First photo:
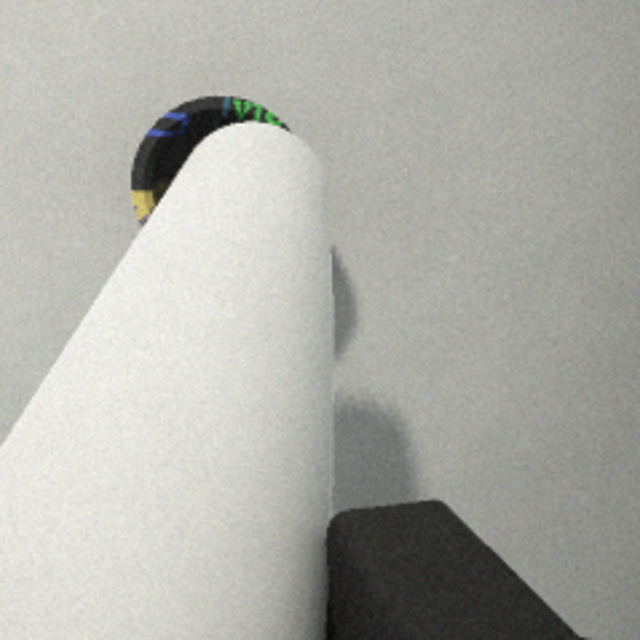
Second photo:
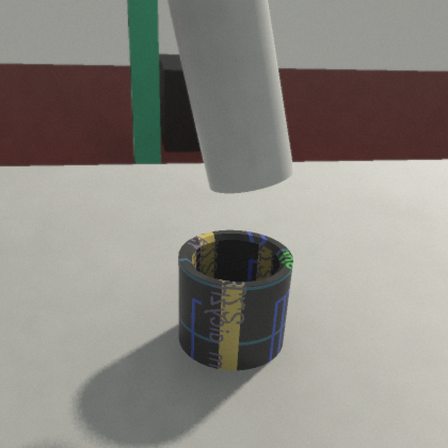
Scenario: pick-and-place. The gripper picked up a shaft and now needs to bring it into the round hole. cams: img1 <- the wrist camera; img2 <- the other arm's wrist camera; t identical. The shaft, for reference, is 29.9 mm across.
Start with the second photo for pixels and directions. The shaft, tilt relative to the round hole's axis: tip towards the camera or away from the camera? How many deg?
5° towards

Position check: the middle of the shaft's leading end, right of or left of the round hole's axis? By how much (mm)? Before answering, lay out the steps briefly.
Tip at (251, 178), round hole at (236, 255)
Gap along the axis ≈ 33.1 mm
Pushed straight in, it lands at (245, 260)
Its miss has a component of 9.4 px right
Scale that way ≈ 2.6 px/mm
Offset = 9.4 / 2.6 = 3.6 mm
Answer: 3.6 mm right
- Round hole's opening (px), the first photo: (220, 185)
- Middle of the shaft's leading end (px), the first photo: (253, 195)
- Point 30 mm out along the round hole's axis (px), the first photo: (230, 201)
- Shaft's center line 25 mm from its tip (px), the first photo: (241, 240)
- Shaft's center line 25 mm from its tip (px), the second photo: (237, 105)
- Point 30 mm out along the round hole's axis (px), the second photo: (240, 182)
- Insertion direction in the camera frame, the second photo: [-0.06, 0.83, 0.55]
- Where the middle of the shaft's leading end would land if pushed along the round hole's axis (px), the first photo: (238, 178)

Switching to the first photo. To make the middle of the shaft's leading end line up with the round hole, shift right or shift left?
Left

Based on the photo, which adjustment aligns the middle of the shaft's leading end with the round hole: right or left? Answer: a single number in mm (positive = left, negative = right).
+4.5
